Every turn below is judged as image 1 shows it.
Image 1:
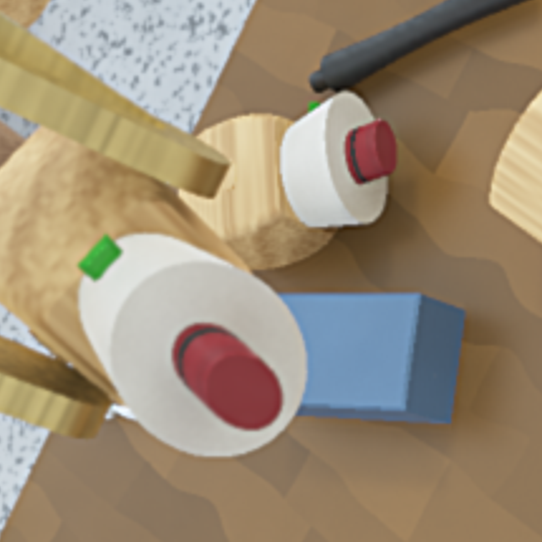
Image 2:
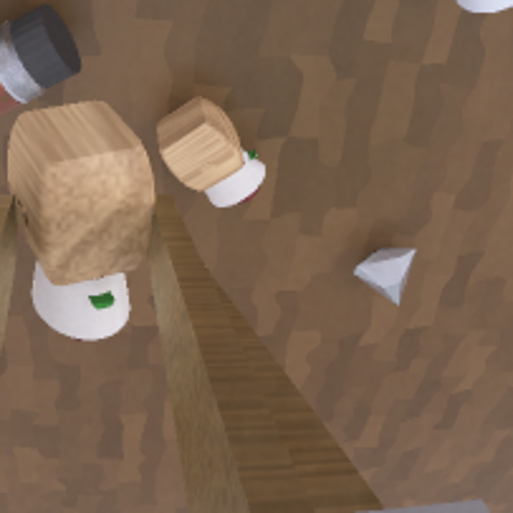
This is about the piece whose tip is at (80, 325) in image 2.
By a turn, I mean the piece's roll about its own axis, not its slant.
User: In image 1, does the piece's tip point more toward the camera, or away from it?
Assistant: toward
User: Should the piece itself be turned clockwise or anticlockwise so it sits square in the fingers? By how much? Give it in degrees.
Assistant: 20° anticlockwise
